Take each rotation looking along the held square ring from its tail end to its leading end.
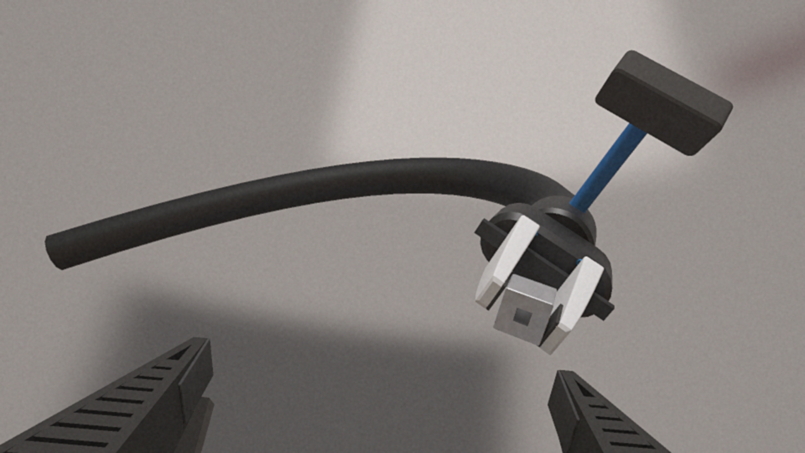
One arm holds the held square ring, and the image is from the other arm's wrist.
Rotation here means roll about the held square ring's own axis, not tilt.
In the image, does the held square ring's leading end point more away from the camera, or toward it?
toward

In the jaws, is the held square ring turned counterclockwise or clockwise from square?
clockwise

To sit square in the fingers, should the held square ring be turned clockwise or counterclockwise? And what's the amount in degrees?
16.2 degrees counterclockwise
